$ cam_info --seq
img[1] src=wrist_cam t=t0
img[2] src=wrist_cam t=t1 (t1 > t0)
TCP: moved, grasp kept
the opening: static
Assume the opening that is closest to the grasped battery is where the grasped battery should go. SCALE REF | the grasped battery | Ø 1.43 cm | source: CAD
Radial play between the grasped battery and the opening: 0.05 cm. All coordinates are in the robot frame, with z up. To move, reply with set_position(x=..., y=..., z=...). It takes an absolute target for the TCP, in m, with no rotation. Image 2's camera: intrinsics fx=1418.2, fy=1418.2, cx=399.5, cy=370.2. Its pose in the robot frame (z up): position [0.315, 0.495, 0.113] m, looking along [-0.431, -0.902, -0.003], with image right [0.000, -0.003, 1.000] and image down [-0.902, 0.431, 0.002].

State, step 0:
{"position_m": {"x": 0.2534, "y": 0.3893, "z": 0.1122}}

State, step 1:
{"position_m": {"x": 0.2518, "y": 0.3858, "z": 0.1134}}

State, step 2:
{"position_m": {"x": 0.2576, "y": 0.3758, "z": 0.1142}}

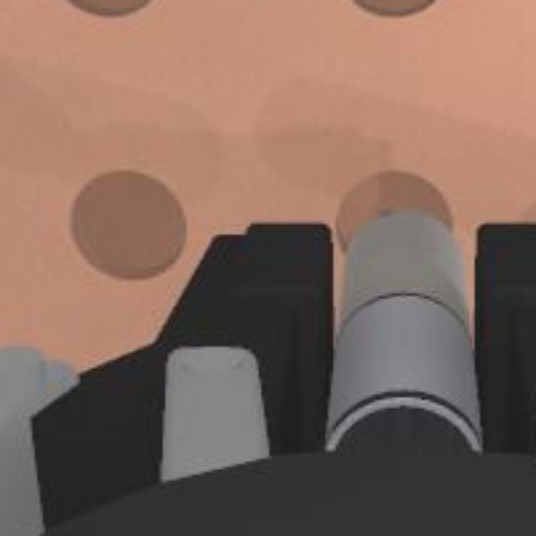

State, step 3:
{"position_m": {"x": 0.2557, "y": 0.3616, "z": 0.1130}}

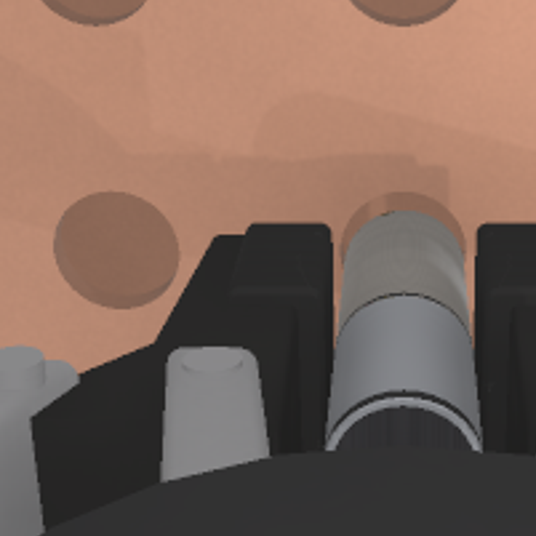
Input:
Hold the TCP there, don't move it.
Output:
set_position(x=0.2557, y=0.3616, z=0.1130)
